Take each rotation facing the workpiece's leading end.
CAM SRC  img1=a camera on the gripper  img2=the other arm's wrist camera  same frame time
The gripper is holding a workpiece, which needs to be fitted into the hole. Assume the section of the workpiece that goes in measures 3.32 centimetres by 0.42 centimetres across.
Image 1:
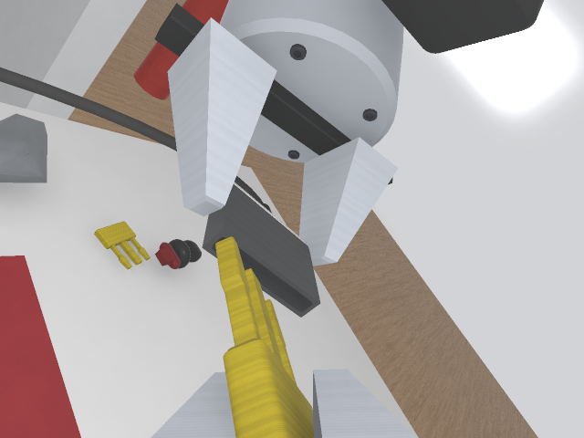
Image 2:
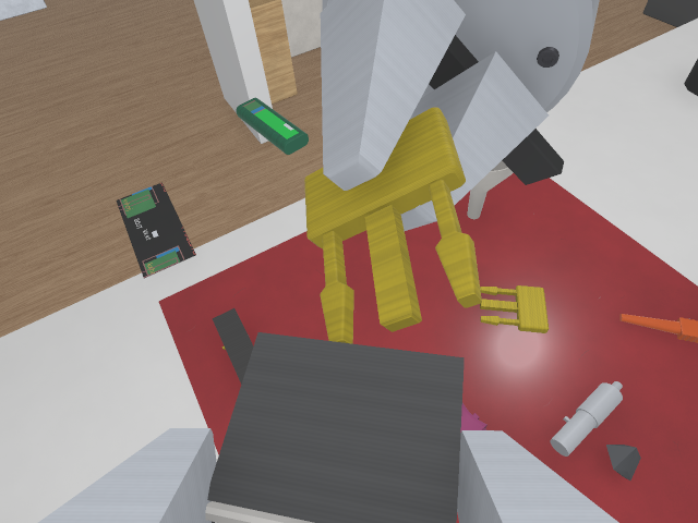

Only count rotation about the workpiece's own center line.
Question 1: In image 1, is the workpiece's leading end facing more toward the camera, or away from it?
Away
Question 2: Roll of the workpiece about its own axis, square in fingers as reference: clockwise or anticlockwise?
Clockwise
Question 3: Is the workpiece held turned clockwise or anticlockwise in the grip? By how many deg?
Clockwise, 15°
